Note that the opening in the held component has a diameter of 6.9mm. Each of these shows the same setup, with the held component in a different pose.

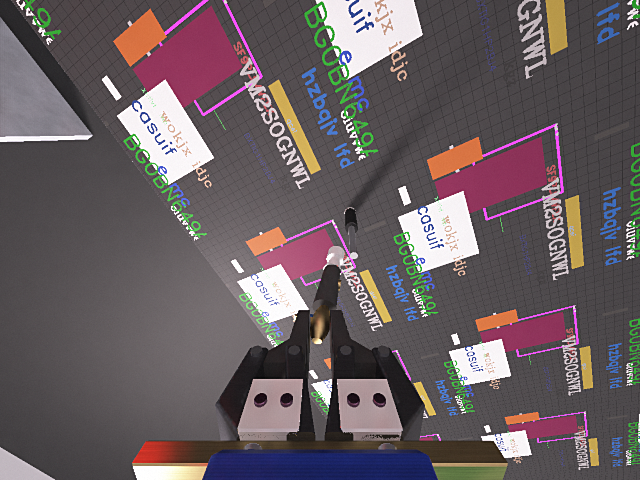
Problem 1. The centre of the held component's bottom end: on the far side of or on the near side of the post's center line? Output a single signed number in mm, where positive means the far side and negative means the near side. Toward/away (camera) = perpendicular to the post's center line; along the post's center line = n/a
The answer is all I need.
-11
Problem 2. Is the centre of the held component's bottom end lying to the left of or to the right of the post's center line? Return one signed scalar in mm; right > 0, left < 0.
-14
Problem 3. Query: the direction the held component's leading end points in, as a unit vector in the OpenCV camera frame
[0.19, -0.55, 0.81]

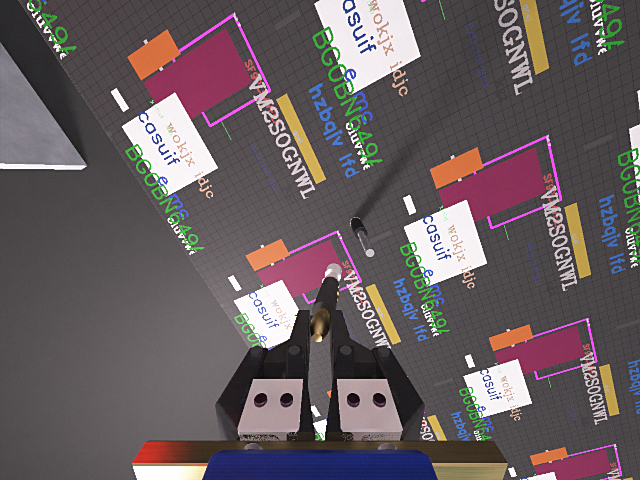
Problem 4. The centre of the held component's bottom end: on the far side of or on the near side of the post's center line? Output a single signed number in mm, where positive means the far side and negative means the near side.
8
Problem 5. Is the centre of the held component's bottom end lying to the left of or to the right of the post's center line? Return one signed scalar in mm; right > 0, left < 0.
-31
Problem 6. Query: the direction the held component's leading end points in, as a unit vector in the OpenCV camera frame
[0.17, -0.33, 0.93]
